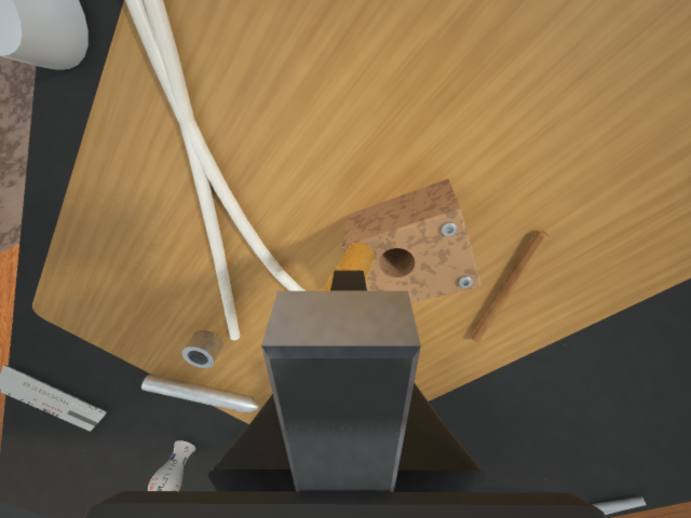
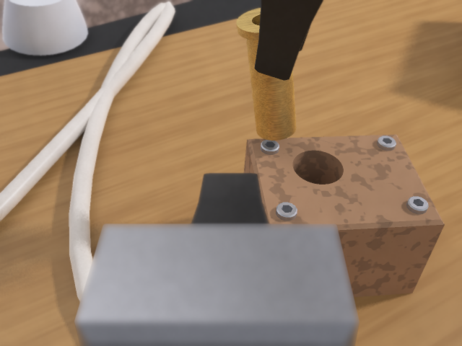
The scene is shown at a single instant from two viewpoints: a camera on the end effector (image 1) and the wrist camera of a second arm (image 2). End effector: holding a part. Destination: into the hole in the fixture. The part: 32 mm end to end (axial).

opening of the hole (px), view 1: (396, 263)
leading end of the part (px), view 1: (360, 255)
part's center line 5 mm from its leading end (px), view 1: (356, 262)
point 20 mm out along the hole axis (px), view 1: (397, 297)
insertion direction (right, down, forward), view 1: [0.12, -0.56, 0.82]
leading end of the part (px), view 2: (276, 128)
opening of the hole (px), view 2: (318, 166)
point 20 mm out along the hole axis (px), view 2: (331, 106)
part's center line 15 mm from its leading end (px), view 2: (272, 81)
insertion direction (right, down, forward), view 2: [-0.06, 0.73, 0.68]
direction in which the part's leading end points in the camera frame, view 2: [0.12, 0.78, 0.62]
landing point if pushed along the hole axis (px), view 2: (274, 142)
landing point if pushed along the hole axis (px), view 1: (361, 248)
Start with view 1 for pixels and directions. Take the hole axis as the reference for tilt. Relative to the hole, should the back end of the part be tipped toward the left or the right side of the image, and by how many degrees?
Toward the right side, 11 degrees
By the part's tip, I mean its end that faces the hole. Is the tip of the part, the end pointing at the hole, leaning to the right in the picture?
Yes
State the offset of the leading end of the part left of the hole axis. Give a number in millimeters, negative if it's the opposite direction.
13.6
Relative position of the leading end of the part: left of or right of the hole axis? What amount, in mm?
left, 13.6 mm
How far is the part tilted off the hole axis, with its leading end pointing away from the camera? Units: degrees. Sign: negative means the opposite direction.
1
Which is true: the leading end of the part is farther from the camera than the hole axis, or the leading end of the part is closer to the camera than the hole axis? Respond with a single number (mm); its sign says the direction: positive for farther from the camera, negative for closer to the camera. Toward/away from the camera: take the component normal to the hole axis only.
-5.7
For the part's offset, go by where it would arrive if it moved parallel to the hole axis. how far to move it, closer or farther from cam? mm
farther, 5.7 mm
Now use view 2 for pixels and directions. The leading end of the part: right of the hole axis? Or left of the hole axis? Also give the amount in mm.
left, 12.9 mm
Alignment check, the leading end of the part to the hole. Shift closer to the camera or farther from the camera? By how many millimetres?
closer, 7.1 mm
